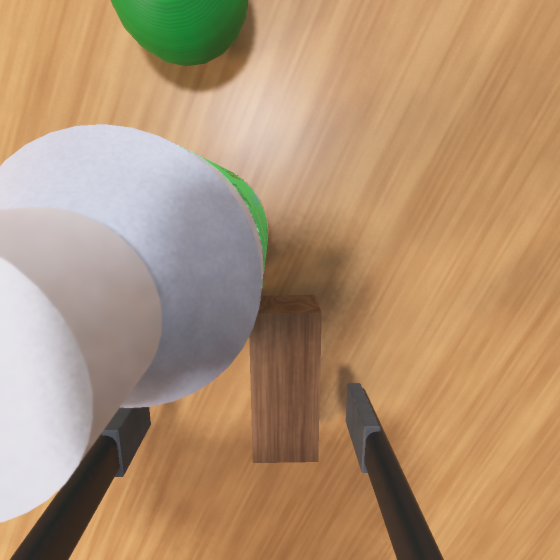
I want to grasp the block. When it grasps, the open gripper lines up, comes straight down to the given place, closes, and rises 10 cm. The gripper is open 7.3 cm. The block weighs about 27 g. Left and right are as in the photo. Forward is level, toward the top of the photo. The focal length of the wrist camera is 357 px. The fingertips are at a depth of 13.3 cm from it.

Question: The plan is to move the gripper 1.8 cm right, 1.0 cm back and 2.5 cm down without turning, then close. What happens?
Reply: It's held firmly, and lifts cleanly.
